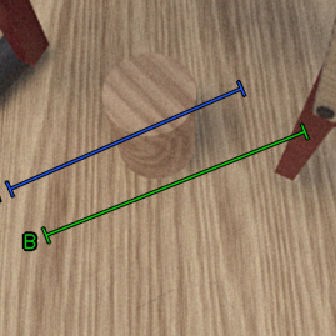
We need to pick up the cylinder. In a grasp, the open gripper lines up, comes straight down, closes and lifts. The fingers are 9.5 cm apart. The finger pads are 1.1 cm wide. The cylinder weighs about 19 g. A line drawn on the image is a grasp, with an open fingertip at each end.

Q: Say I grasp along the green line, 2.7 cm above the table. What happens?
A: The fingers miss it, and close on air.
